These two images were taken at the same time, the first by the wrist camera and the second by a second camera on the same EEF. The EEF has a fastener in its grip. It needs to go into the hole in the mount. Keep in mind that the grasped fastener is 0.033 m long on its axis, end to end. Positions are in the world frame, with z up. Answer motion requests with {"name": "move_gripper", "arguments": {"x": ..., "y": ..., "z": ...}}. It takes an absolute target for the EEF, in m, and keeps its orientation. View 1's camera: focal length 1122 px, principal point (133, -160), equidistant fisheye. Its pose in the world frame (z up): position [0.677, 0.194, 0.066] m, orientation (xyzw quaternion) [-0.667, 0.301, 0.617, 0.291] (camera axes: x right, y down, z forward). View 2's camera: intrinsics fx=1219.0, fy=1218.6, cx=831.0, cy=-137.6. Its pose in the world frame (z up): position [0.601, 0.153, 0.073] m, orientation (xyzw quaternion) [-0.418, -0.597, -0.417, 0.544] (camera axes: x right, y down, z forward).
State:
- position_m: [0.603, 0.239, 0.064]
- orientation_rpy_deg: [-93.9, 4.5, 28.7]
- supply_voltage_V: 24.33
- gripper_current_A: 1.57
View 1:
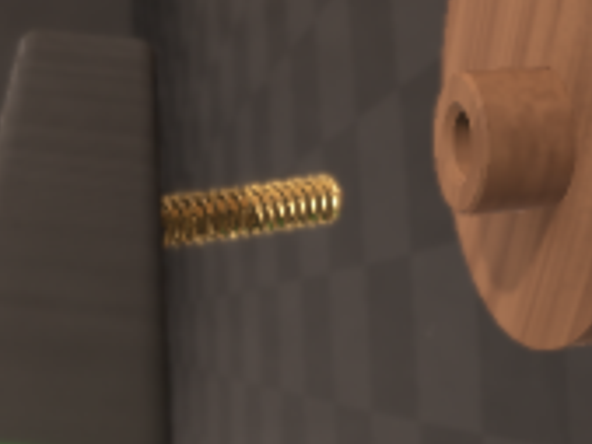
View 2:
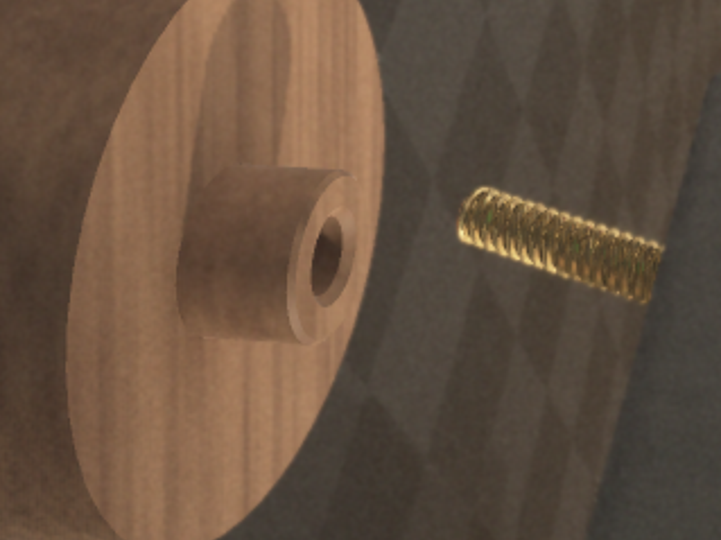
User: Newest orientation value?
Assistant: [-93.9, 4.5, 28.7]
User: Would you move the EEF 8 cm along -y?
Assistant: {"name": "move_gripper", "arguments": {"x": 0.603, "y": 0.159, "z": 0.064}}
